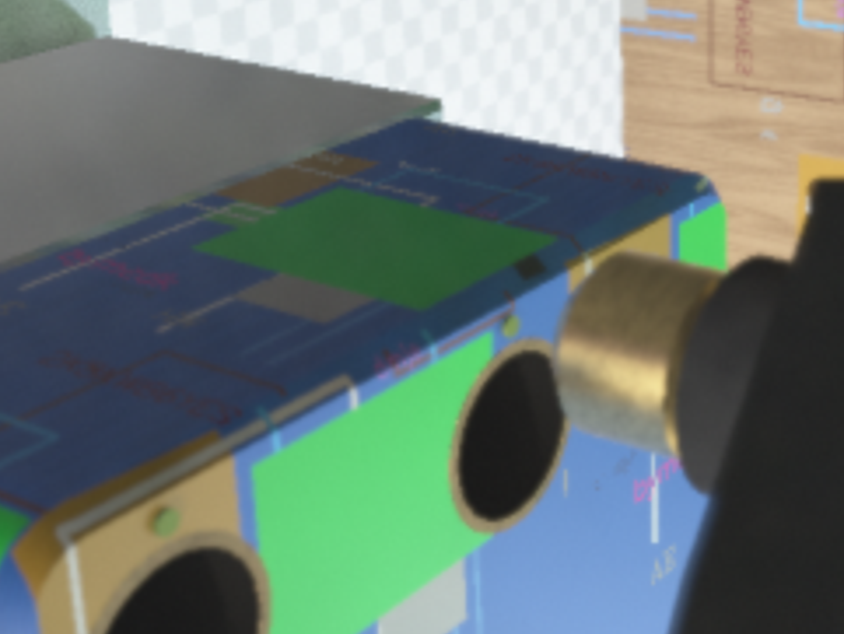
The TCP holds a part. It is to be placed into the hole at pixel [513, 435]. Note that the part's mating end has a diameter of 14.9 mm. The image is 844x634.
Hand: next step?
Move the part 9.6 mm toward the bottom of the picture and 11.4 mm further from the camera. Then guide it straight in.
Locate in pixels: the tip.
(590, 335)
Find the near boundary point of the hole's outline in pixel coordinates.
(463, 423)
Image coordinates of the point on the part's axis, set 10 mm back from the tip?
(696, 363)
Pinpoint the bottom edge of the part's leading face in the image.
(572, 399)
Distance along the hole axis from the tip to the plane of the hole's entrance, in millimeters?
12.1 mm
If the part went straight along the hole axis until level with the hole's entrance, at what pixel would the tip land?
(473, 304)
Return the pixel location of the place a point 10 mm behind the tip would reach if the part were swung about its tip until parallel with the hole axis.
(696, 363)
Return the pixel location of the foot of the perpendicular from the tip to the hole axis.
(626, 469)
